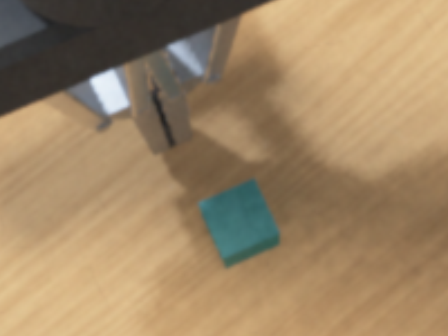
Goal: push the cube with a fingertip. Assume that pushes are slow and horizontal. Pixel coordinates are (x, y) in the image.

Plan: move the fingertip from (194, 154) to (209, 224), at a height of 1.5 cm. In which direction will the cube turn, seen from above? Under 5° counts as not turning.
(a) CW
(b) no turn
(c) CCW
c
